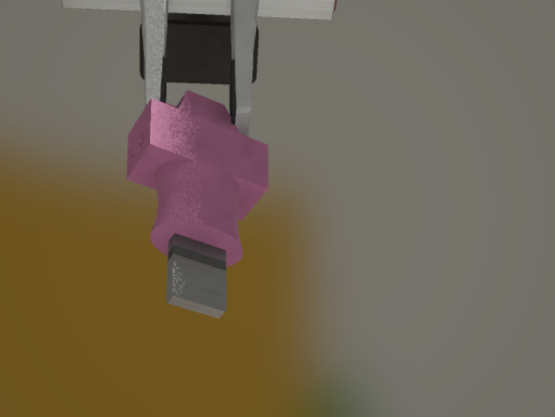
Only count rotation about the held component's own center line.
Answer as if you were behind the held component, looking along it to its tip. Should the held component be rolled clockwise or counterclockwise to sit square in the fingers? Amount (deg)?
clockwise, 26 degrees
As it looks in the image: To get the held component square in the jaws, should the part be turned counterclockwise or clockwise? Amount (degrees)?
counterclockwise, 26 degrees
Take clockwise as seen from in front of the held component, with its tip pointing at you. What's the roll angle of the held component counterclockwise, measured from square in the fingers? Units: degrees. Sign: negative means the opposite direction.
-26
